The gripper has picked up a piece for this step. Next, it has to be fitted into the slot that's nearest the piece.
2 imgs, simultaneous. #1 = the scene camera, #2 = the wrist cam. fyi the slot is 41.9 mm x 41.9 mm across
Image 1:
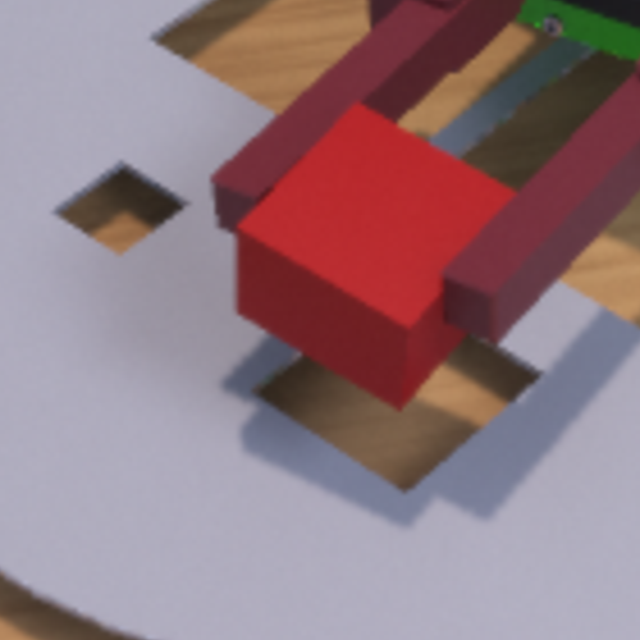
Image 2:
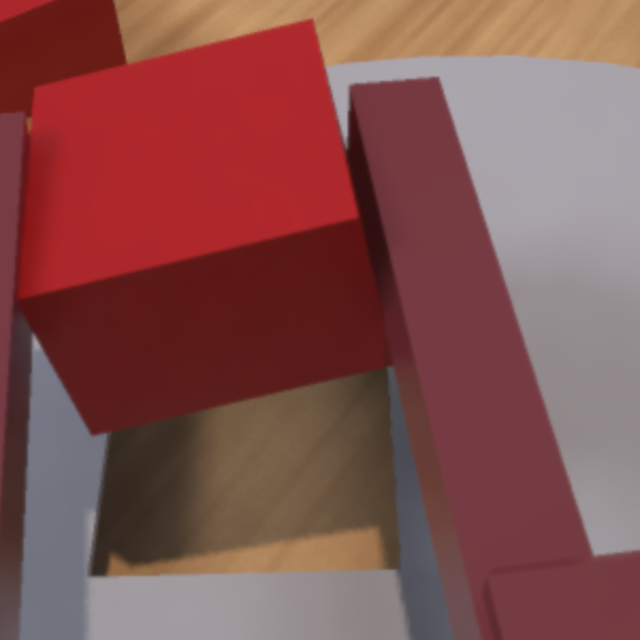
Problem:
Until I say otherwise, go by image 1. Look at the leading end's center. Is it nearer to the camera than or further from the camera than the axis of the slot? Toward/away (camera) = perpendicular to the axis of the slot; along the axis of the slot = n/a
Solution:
Nearer

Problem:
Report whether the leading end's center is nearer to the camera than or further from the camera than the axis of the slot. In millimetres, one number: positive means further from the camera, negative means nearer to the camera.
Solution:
-3.8

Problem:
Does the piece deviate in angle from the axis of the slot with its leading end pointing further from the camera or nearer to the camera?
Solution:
Further

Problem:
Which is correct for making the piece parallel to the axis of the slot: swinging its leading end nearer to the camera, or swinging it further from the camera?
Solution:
Nearer

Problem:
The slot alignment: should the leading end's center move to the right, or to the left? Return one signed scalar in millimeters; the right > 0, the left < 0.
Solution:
3.7

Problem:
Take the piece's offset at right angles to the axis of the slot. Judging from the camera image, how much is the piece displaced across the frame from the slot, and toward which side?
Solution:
3.7 mm toward the left

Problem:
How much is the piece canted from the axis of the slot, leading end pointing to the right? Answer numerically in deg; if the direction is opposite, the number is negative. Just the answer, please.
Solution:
-5

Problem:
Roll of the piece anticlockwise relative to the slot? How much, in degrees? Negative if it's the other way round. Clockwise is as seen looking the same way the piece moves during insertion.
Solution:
7
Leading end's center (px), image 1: [374, 297]
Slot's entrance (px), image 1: [397, 382]
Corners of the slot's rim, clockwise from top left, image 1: [248, 390], [389, 278], [545, 373], [406, 493]
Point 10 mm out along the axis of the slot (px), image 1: [395, 347]
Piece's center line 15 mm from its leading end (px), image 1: [378, 248]
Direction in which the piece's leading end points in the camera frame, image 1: [-0.08, 0.55, 0.83]
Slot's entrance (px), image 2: [248, 435]
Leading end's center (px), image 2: [231, 285]
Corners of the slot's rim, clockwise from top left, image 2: [122, 324], [384, 315], [401, 569], [86, 577]
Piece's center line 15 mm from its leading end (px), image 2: [201, 207]
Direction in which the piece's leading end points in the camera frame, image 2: [0.21, 0.74, 0.64]
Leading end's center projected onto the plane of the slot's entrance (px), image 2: [249, 404]
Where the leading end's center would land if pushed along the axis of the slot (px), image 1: [379, 396]

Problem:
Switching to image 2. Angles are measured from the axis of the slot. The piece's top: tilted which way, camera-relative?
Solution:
Away from the camera.

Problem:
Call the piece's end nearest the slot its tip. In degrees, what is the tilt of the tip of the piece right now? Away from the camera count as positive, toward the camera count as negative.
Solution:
-4°
